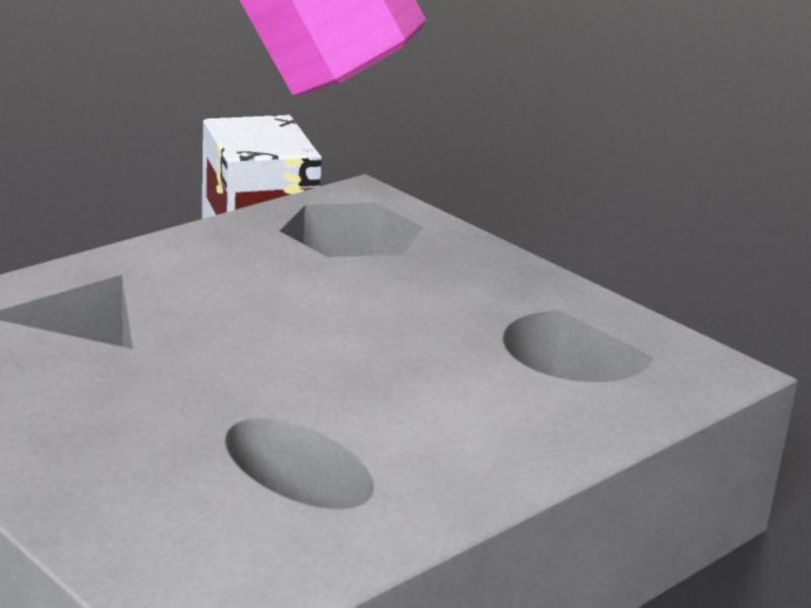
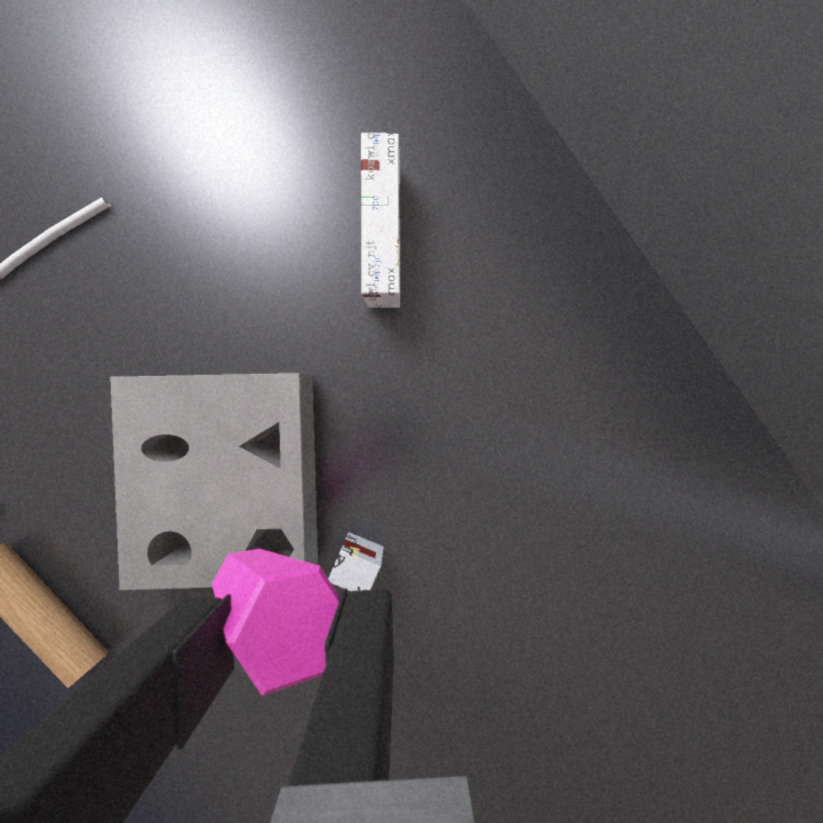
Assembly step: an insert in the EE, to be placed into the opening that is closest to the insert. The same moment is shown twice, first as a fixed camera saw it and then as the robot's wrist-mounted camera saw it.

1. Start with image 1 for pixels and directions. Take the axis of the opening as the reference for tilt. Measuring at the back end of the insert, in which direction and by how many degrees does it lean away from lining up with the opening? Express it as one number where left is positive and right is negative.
+32°
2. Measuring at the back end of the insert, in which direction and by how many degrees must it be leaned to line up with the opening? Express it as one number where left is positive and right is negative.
-32°
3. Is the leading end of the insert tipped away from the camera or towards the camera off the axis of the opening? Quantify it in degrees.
towards, 11°
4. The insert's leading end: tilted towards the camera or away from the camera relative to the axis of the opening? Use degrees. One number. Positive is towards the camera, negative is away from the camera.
11
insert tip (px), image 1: (362, 62)
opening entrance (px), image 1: (352, 228)
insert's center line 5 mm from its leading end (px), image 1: (349, 38)
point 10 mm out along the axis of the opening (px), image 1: (355, 181)
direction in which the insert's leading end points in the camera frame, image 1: [0.47, 0.84, 0.25]
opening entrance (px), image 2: (269, 549)
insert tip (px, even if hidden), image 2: (244, 577)
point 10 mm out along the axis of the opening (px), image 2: (263, 557)
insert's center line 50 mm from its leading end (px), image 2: (257, 590)
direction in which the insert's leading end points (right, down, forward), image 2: [-0.49, 0.27, 0.83]
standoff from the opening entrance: 3.36 cm
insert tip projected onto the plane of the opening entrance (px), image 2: (269, 549)
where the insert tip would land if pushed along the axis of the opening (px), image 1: (352, 229)
